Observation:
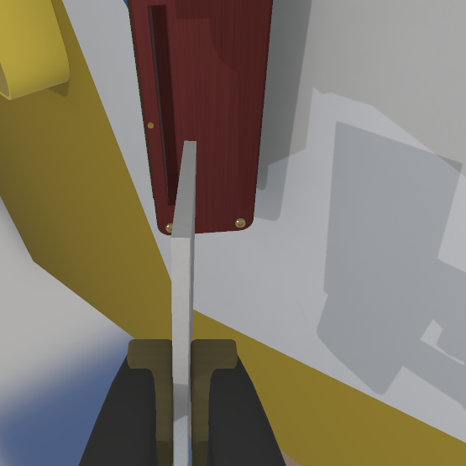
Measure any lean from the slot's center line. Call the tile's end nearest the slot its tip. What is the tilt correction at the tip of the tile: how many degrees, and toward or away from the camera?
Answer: 17° toward the camera

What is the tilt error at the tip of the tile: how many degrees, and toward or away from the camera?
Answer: 17° away from the camera

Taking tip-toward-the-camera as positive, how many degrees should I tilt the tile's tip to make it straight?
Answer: 17 degrees

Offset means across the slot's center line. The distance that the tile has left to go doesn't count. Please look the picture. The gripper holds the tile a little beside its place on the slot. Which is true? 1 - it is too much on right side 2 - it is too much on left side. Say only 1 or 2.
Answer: 1

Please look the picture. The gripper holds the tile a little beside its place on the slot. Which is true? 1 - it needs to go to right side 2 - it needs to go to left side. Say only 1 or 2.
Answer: 2

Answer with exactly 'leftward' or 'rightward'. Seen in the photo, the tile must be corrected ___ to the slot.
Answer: leftward

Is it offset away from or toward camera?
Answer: Away

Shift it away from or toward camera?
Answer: Toward

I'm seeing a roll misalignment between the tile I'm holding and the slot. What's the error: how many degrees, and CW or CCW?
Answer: 3° CW

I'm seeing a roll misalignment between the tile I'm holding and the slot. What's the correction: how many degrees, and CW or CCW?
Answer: 3° CCW

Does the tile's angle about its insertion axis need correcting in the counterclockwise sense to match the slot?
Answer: Yes.

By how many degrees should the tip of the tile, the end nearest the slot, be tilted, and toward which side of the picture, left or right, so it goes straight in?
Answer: 4° to the left

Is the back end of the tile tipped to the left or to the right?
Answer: left
